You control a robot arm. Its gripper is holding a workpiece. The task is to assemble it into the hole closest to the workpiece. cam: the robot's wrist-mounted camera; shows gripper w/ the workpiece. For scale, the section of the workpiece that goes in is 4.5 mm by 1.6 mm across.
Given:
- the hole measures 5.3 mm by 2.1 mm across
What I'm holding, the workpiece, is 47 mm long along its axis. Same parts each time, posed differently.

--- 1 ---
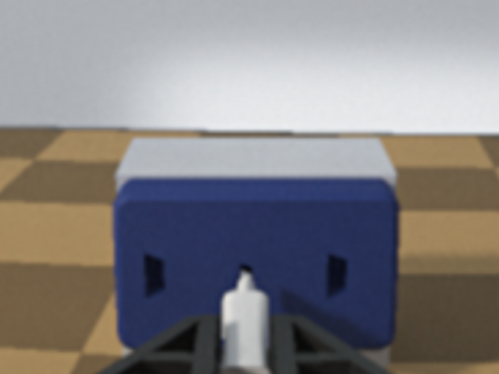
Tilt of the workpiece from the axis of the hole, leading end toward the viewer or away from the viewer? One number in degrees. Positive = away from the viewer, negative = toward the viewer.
0
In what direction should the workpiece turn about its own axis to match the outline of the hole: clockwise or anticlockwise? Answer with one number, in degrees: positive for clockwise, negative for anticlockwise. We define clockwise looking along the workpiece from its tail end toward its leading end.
0

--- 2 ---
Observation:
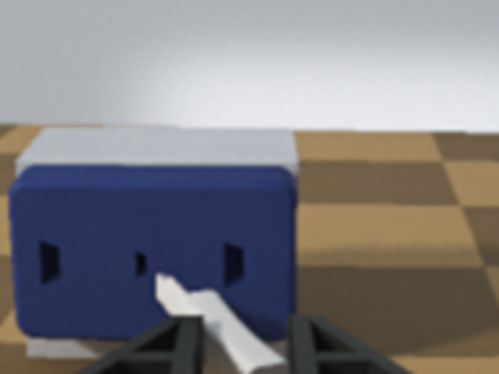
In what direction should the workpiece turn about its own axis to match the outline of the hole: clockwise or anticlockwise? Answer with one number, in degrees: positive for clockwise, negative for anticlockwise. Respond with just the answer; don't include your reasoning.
0
